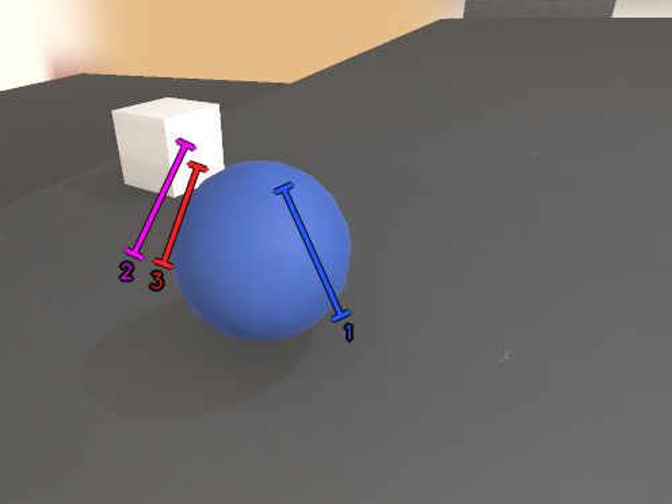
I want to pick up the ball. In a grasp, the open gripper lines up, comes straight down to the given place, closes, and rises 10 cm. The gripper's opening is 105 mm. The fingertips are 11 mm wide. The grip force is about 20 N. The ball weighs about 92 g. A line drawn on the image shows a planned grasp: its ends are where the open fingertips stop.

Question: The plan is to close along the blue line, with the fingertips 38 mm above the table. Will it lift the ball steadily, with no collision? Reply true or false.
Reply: true
